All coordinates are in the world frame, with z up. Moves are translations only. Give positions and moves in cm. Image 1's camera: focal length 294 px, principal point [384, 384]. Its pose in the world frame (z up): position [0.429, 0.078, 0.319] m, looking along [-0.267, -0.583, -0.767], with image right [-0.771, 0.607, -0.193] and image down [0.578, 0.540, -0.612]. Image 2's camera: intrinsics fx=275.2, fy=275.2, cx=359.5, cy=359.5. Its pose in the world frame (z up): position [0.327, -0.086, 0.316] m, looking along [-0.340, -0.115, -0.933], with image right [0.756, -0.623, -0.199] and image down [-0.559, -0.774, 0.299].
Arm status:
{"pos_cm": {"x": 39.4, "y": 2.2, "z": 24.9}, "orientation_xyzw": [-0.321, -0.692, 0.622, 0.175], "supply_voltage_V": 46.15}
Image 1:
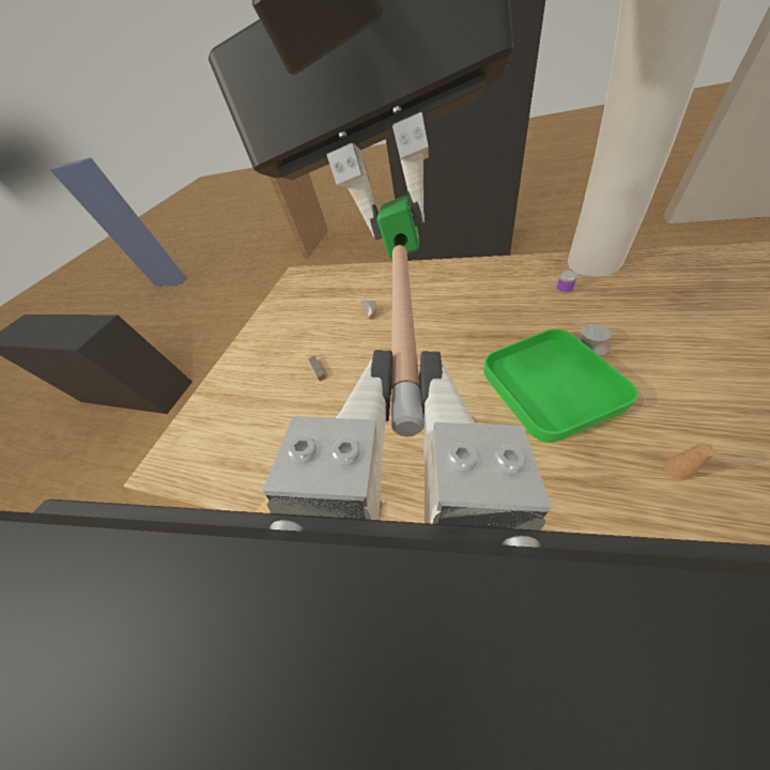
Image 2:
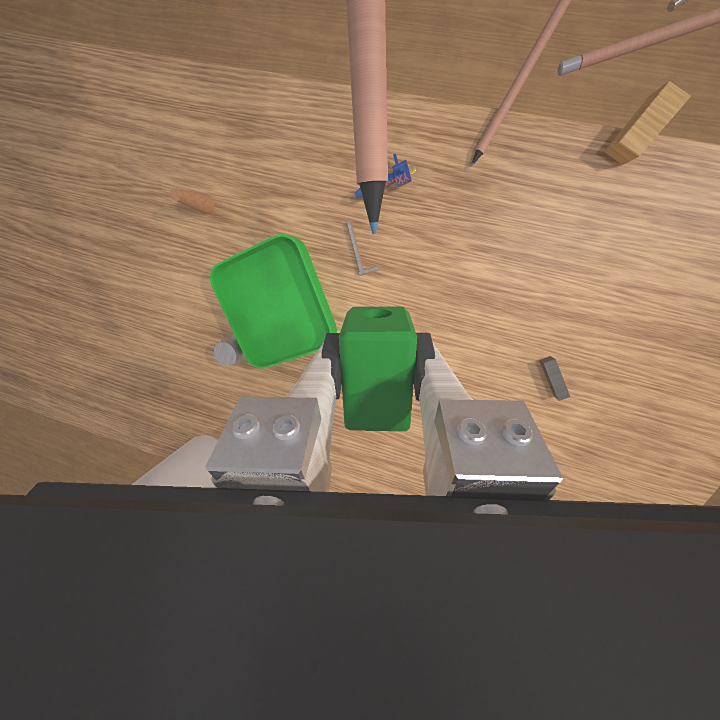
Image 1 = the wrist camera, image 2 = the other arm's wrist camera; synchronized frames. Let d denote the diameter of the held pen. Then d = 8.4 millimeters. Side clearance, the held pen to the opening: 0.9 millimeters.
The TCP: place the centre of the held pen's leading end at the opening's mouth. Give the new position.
{"x": 37.9, "y": 0.3, "z": 24.1}
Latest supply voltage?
46.15 V
